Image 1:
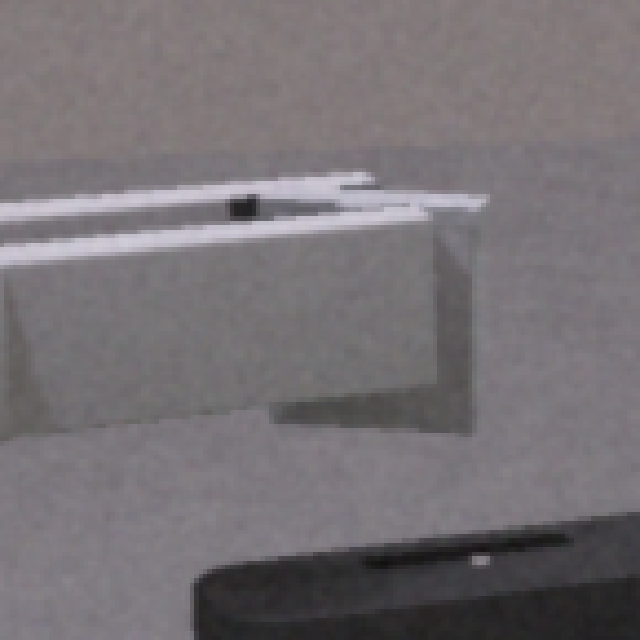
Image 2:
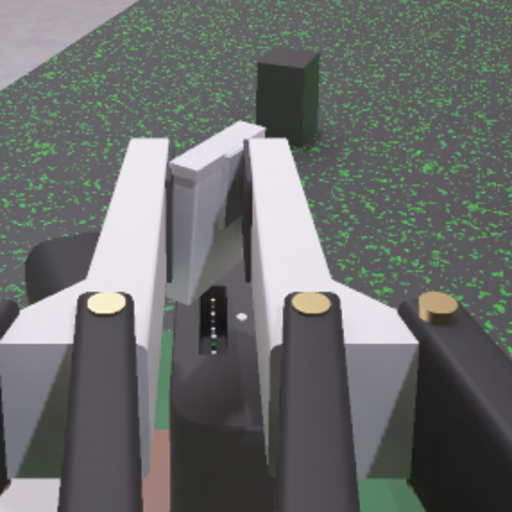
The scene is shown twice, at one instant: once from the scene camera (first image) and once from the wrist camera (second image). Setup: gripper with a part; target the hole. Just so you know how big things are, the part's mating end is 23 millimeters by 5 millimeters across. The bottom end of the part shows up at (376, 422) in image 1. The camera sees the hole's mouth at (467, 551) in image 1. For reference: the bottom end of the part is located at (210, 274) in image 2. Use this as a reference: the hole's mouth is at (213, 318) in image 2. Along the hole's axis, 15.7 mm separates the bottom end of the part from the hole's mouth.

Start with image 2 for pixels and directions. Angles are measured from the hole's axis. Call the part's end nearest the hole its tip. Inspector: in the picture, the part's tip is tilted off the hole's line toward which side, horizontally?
Left

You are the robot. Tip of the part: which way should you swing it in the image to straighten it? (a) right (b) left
a

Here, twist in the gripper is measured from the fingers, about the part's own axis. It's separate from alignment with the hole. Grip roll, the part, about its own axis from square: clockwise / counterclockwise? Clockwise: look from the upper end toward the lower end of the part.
clockwise

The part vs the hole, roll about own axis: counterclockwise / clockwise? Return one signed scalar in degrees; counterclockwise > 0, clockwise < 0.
-31

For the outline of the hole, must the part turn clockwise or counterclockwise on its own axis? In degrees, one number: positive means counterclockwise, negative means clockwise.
31

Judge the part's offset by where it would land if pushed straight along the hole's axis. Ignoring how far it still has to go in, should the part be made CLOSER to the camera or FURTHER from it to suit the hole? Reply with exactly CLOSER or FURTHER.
FURTHER

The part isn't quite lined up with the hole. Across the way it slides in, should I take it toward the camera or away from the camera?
away
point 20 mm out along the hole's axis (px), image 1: (461, 376)
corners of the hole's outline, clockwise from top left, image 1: (356, 558), (561, 532), (576, 543), (370, 570)
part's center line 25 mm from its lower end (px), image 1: (374, 204)
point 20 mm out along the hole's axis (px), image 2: (213, 227)
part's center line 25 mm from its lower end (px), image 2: (219, 148)
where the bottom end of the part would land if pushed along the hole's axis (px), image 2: (210, 348)
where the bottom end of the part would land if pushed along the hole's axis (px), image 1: (381, 560)

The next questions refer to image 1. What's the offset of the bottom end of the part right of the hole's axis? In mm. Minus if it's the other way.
-9

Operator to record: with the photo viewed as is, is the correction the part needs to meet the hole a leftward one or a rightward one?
Rightward
